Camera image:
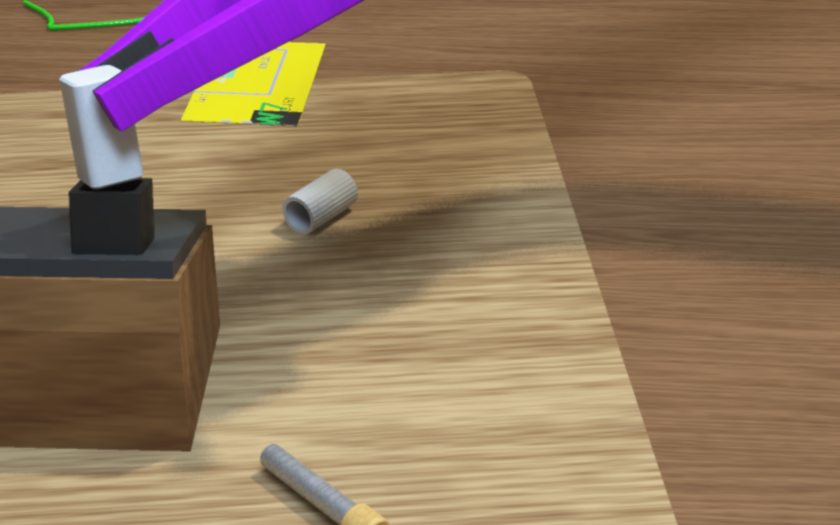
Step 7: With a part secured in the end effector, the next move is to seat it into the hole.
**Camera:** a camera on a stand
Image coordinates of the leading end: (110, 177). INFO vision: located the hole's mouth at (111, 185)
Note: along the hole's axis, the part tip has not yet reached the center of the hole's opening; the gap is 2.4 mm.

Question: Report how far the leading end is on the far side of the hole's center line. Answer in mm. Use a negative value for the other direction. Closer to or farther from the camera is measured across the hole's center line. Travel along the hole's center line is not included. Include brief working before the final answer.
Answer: Leading end at (110, 177), hole at (111, 185)
Gap along the axis ≈ 2.4 mm
Pushed straight in, it lands at (111, 185)
Its miss has a component of 0.0 px farther from the camera
Scale that way ≈ 0.68 px/mm
Offset = 0.0 / 0.68 = 0.0 mm
Final answer: 0.0

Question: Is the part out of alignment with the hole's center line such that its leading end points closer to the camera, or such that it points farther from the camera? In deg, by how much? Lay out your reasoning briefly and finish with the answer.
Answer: If it were straight, the part would be seen about 77° from end-on
It's seen about 74° from end-on
Its tail end leans 77 - 74 = 3° closer to the camera, so its leading end points farther from the camera
Final answer: Farther, 3°

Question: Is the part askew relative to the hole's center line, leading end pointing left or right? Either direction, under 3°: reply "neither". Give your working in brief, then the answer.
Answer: Leading end at (110, 177)
30 mm back along its center line: (94, 89)
If it were straight, that would be at (107, 86)
The difference has a component of 12.2 px left
At about 3.15 px/mm, that's 12.2 / 3.15 = 3.9 mm
Its tail end leans asin(3.9 / 30) = 7° that way, so its leading end points right
Final answer: Right

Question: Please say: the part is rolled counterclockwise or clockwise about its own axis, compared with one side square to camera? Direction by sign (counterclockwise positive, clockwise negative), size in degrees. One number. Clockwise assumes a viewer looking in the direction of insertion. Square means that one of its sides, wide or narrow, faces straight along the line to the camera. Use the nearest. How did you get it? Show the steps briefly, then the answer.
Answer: Across its leading end, its midline runs from (86, 184) to (135, 171)
Square to the camera, that would run from (85, 182) to (136, 173)
So it's rolled about 16° counterclockwise
Final answer: 16

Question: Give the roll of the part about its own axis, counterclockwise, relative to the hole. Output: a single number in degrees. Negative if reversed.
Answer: 31

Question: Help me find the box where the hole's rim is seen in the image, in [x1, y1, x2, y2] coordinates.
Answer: [76, 178, 144, 192]

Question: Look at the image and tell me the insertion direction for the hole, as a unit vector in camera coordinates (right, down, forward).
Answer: [0.00, 0.96, 0.27]

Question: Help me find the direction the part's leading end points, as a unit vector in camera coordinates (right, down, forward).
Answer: [0.12, 0.93, 0.34]

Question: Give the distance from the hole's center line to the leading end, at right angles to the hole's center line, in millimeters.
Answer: 0.1 mm
